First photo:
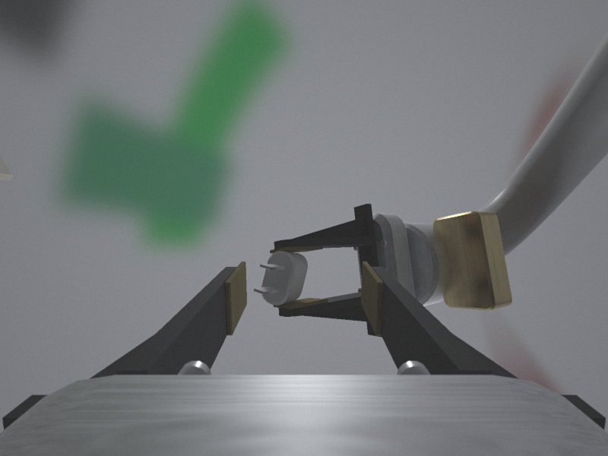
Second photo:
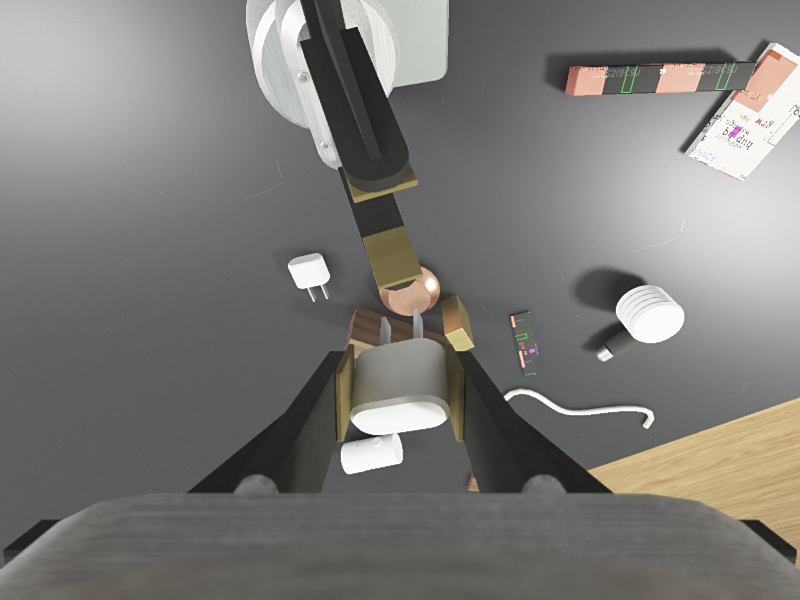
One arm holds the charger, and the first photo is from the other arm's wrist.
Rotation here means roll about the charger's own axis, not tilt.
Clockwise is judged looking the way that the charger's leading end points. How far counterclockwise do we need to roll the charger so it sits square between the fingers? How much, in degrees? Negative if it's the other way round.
-20
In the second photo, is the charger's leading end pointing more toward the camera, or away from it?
away
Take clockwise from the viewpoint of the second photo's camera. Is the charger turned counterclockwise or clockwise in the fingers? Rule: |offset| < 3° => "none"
counterclockwise
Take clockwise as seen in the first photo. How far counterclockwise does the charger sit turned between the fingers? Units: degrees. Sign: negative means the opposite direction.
-20
